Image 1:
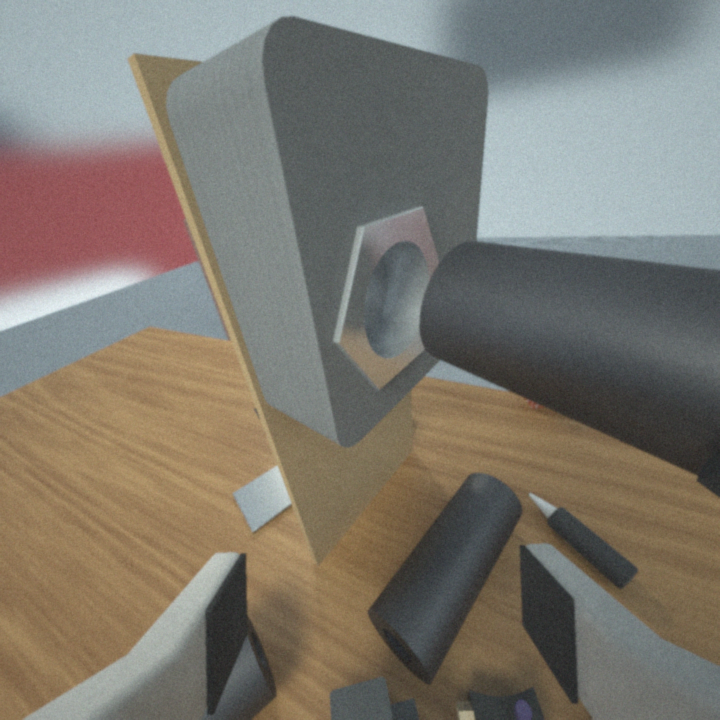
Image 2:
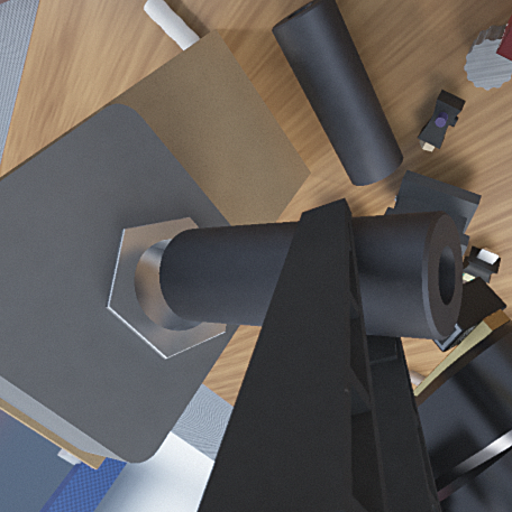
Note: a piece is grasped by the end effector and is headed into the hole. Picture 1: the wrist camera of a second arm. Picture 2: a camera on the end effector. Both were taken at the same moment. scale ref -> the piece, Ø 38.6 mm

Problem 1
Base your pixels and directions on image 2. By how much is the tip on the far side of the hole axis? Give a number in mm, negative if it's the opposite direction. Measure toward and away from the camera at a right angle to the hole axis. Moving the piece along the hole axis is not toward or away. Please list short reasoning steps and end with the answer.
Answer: Image 2: tip at (197, 275), hole at (178, 284)
Image 1: tip at (459, 303), hole at (400, 302)
Let g be the gap along the axis, d the offset away from image 2's camera, and s the offset downward in image 2
s ≈ -2.2 mm
In image 2 it looks 8.1 mm out along the axis: 0.54 g + 0.84 d + 0.01 s = 8.1
In image 1 it looks 18.8 mm out along the axis: 0.86 g - 0.07 d - 0.51 s = 18.8
Solving: g = 20.3 mm, d = -3.4 mm
Answer: -3.4

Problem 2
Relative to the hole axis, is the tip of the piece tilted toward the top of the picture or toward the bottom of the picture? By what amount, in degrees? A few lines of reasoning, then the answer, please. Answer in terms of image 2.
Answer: Tip at (197, 275)
50 mm back along its center line: (296, 275)
If it were straight, that would be at (281, 255)
The difference has a component of 23.0 px toward the bottom of the picture
At about 2.83 px/mm, that's 23.0 / 2.83 = 8.1 mm
Its tail end leans asin(8.1 / 50) = 9° that way, so its tip points toward the top of the picture
Answer: 9° up

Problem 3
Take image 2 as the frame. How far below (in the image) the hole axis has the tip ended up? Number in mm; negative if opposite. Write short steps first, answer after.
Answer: Tip at (197, 275), hole at (178, 284)
Gap along the axis ≈ 20.3 mm
Pushed straight in, it lands at (171, 281)
Its miss has a component of 4.9 px toward the top of the picture
Scale that way ≈ 2.24 px/mm
Offset = 4.9 / 2.24 = 2.2 mm
Answer: -2.2

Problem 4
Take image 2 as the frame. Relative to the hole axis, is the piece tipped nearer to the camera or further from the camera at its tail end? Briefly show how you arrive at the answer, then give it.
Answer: If it were straight, the piece would be seen about 35° from end-on
It's seen about 43° from end-on
Its tail end leans 43 - 35 = 8° further from the camera, so its tip points nearer to the camera
Answer: Further
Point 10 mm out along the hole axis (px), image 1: (425, 307)
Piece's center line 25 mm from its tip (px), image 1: (536, 325)
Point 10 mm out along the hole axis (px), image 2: (191, 281)
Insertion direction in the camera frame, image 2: [-0.77, 0.13, 0.63]
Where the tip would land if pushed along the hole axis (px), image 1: (406, 294)

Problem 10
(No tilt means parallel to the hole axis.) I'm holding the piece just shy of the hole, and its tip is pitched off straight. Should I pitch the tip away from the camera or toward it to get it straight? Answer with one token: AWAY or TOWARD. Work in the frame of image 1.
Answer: TOWARD

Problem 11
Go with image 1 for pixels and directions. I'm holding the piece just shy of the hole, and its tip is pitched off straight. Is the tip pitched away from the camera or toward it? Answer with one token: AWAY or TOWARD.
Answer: AWAY
